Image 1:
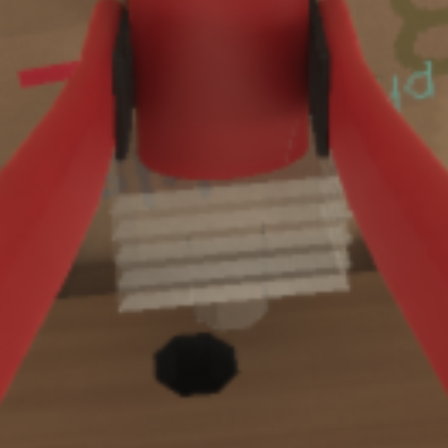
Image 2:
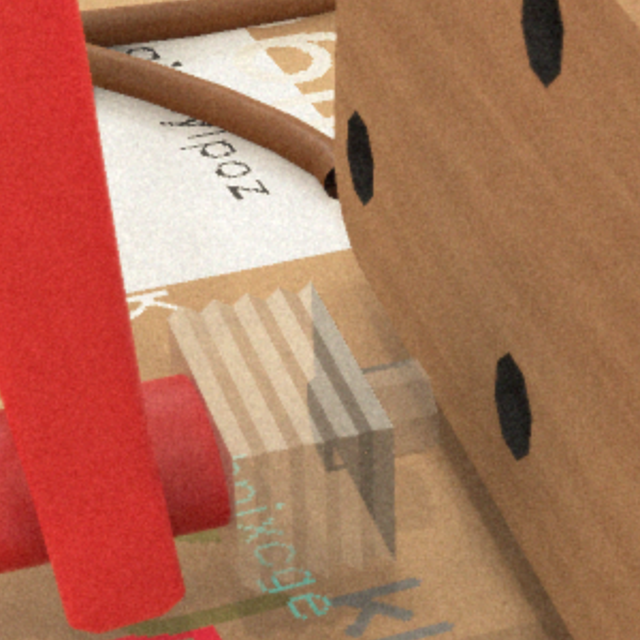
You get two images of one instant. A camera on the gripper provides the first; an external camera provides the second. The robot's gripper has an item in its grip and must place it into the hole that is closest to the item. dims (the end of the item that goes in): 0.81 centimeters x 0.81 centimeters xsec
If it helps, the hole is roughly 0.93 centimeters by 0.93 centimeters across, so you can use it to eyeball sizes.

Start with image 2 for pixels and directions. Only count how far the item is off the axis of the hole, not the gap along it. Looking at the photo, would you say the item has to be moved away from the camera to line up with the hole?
No
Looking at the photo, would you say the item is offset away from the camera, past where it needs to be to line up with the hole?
Yes
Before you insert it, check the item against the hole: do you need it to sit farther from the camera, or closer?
Closer
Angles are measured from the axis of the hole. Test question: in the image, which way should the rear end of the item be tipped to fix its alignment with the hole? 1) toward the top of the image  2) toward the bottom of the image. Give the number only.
1
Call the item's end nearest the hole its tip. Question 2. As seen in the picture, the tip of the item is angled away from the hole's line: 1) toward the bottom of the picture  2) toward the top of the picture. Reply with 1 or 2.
2
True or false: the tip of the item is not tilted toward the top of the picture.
False
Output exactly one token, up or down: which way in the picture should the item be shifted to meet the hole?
down
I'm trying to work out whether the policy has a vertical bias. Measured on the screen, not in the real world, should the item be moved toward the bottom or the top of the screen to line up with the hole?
Bottom
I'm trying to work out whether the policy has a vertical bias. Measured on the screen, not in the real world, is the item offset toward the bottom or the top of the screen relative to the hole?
Top
